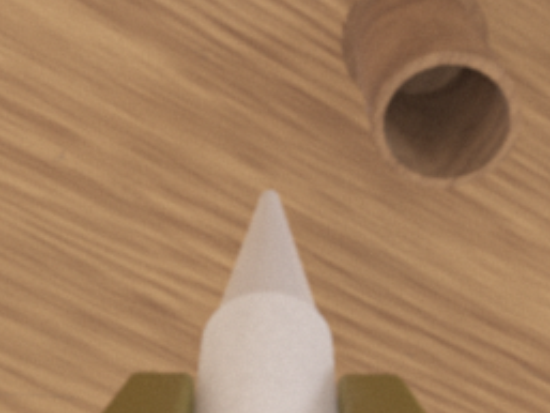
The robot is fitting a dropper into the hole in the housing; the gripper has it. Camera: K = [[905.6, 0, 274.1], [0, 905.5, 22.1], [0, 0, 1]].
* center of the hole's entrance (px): (446, 122)
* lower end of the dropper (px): (269, 197)
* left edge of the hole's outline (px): (383, 133)
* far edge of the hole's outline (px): (454, 178)
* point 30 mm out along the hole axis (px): (497, 250)
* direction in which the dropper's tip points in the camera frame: [0.00, -0.34, 0.94]
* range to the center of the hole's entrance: 12.6 cm
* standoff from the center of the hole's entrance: 3.9 mm
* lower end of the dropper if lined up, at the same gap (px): (452, 136)
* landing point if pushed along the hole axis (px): (269, 183)

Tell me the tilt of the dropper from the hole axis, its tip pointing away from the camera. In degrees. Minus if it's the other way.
0

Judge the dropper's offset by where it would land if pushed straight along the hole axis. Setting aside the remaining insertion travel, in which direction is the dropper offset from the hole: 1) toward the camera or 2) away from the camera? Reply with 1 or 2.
2
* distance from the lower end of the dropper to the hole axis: 25.8 mm
